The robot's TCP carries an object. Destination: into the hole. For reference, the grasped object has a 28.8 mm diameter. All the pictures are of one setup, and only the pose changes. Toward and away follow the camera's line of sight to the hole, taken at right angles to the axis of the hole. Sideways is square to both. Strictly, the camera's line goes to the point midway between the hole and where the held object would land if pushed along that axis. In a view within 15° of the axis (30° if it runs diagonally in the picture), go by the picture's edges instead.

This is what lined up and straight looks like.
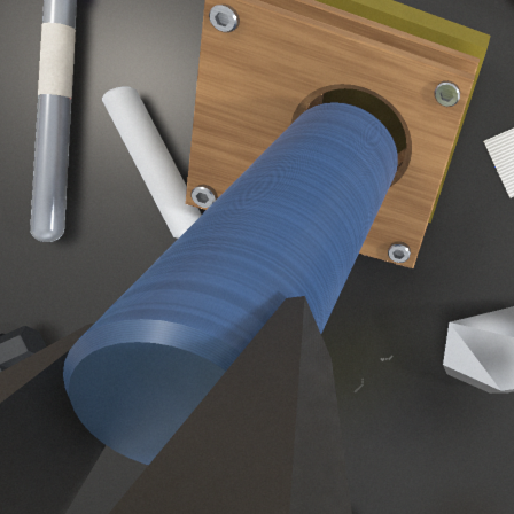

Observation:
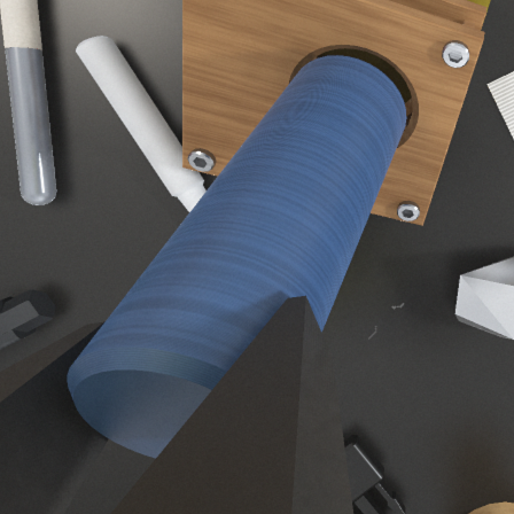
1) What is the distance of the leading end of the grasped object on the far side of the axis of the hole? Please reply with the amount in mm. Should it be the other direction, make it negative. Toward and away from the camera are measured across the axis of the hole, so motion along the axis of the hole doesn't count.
-2.1
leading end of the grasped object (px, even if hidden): (351, 104)

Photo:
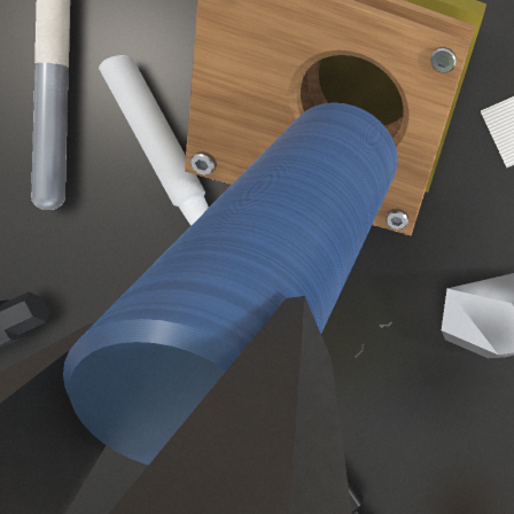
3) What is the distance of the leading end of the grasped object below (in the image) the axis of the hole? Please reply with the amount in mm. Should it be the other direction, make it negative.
7.3
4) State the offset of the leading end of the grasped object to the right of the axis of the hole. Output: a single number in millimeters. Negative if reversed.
1.1
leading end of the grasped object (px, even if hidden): (345, 151)

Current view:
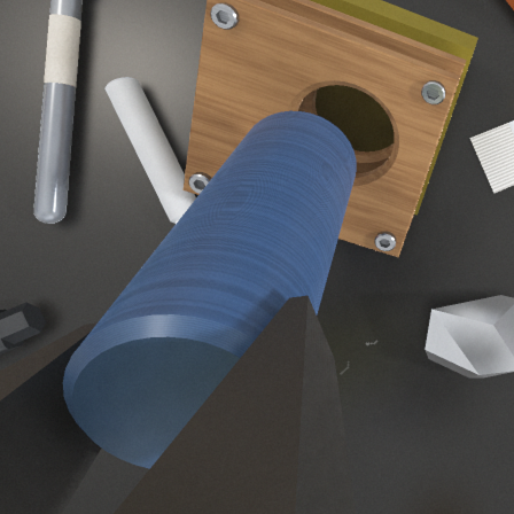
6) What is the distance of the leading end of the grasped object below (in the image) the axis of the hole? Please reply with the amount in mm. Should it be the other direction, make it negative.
-0.1
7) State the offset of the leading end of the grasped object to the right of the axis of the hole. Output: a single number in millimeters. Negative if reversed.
-6.0
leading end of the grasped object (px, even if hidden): (301, 160)

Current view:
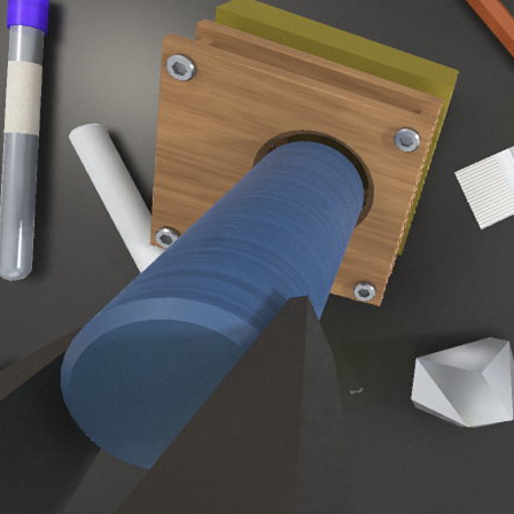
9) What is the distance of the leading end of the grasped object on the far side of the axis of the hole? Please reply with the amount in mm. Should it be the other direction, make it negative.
0.1
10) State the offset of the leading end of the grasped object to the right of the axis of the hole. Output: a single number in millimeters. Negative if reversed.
0.1
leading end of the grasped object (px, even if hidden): (310, 190)

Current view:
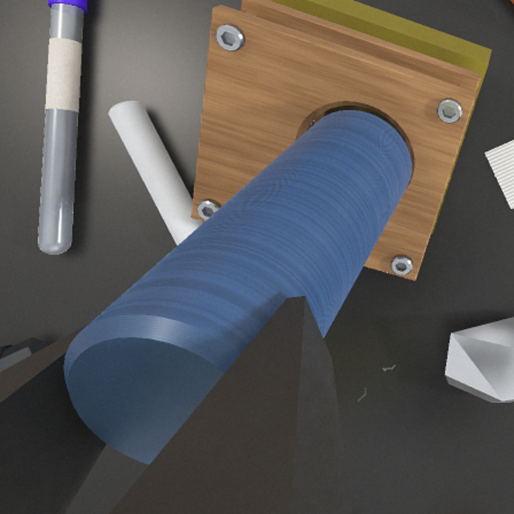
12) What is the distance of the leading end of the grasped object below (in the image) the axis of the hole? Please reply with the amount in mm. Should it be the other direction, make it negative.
-2.7
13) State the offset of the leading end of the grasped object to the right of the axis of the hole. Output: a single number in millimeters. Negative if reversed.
3.6
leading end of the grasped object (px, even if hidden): (360, 158)

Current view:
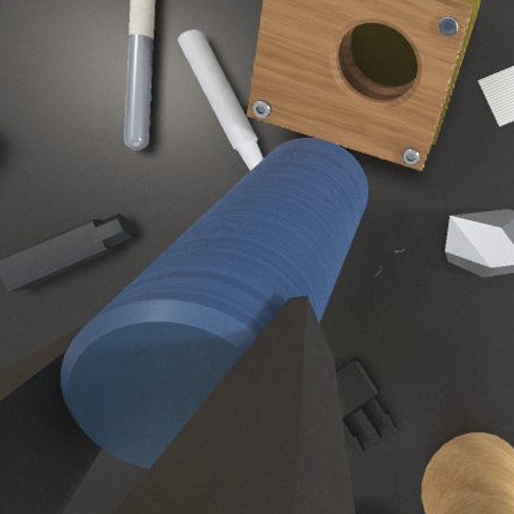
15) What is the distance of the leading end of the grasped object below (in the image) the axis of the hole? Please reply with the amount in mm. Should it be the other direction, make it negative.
14.9
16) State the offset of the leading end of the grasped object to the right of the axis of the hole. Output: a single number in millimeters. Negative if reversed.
-2.4
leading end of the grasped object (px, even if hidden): (315, 186)

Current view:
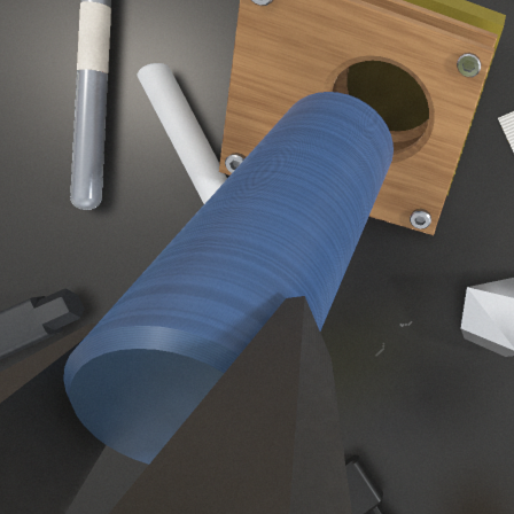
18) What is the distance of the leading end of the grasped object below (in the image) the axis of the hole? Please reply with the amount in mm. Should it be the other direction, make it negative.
0.9
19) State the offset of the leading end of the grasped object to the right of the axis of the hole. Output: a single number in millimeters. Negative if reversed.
-5.5
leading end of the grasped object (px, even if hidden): (339, 140)
